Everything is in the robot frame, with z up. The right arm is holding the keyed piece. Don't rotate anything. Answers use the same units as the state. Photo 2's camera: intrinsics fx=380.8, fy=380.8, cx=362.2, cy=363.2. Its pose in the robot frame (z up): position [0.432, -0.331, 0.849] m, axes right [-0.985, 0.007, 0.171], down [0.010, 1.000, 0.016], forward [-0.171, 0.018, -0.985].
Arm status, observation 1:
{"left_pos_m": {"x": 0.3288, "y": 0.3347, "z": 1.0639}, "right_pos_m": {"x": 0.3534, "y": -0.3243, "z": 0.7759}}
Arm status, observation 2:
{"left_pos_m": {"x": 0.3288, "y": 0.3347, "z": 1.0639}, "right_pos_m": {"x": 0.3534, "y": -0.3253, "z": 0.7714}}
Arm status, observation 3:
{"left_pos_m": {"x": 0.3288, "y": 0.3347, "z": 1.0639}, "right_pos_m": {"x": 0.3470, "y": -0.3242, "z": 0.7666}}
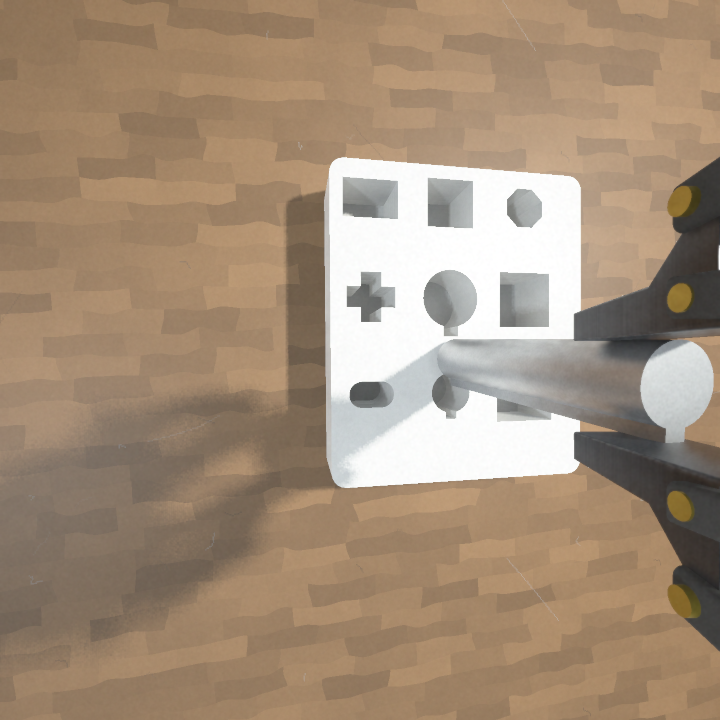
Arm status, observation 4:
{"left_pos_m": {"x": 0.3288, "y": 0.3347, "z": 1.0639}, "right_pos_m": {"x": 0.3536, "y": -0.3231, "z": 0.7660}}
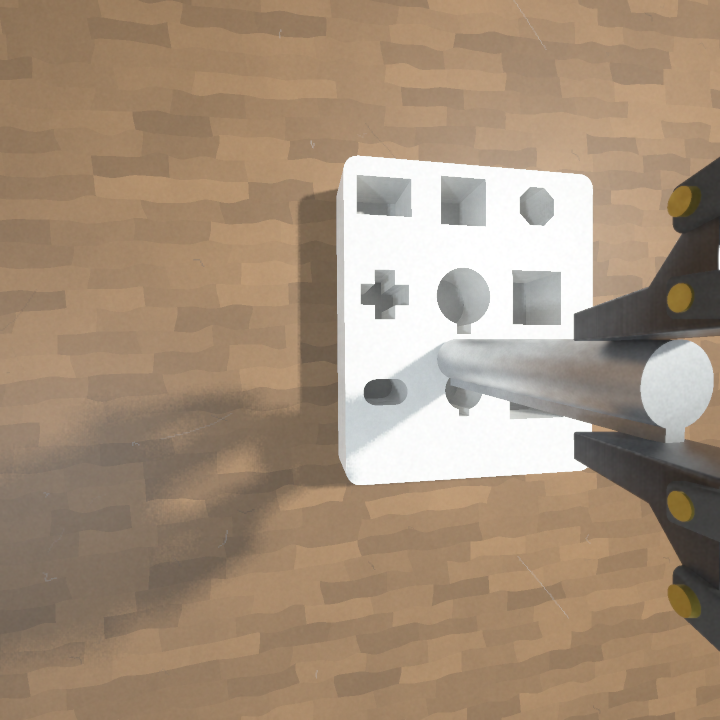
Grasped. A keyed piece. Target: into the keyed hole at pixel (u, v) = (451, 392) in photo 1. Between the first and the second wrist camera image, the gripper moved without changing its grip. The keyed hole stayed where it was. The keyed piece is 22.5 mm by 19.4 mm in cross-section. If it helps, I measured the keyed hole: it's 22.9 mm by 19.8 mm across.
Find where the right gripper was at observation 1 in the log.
{"x": 0.3534, "y": -0.3243, "z": 0.7759}
